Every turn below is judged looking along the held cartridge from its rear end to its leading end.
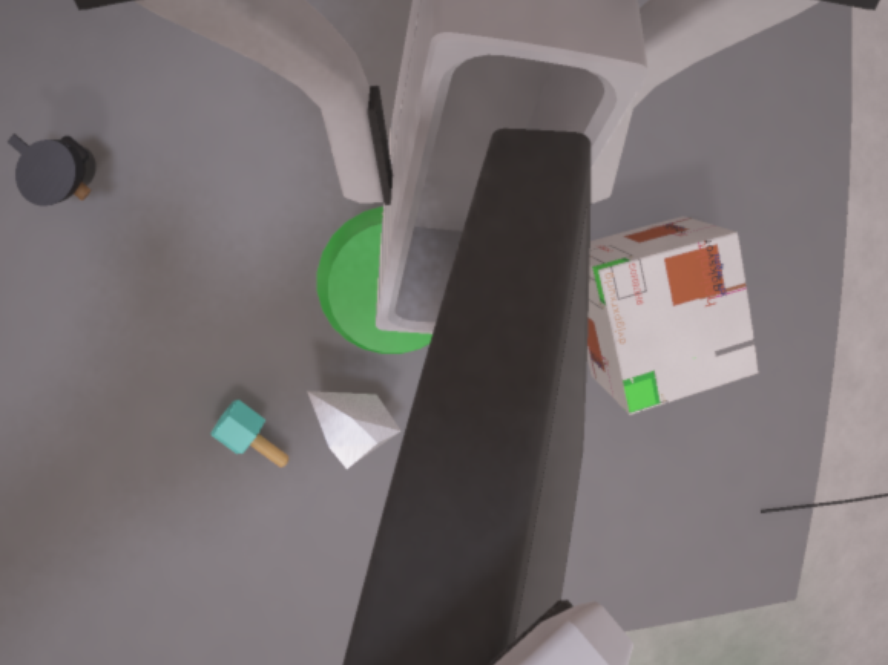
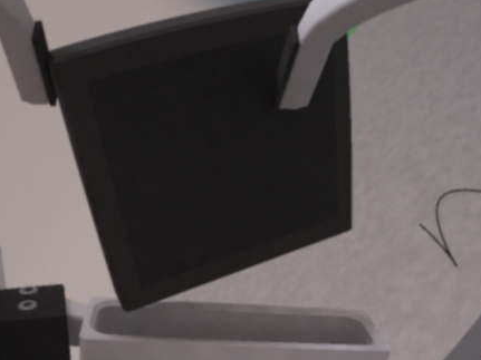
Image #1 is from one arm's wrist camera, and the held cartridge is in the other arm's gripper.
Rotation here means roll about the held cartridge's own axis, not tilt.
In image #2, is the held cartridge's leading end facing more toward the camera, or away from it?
away
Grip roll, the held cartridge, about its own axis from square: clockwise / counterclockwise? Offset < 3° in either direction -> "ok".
counterclockwise
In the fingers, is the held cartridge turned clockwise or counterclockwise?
counterclockwise
